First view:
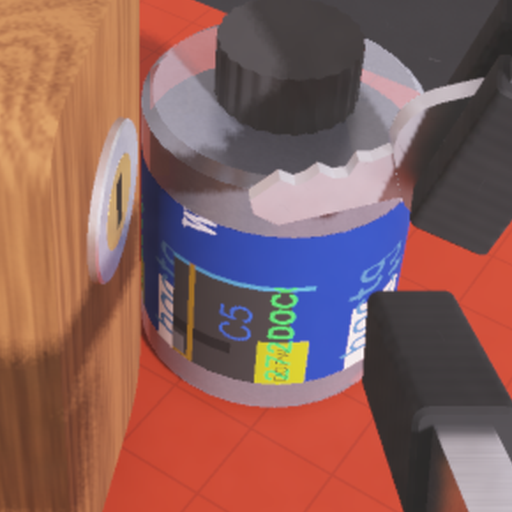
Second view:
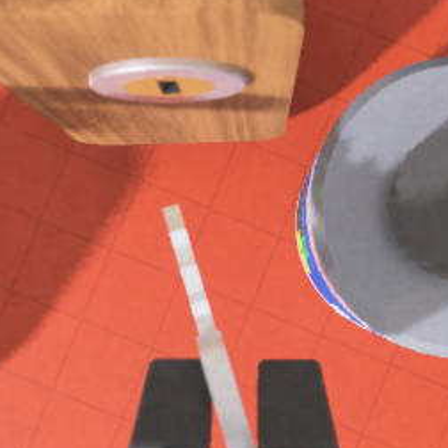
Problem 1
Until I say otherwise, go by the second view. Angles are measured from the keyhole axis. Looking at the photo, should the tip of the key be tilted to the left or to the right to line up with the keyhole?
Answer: To the right.
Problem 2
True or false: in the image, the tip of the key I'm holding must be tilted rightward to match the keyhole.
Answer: True
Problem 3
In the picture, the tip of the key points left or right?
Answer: left
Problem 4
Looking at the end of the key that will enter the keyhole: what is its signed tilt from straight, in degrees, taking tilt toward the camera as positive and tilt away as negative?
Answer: -16°
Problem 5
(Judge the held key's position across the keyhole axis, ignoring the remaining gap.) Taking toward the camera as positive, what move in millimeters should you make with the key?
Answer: -4 mm
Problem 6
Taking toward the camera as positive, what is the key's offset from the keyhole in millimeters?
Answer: 4 mm
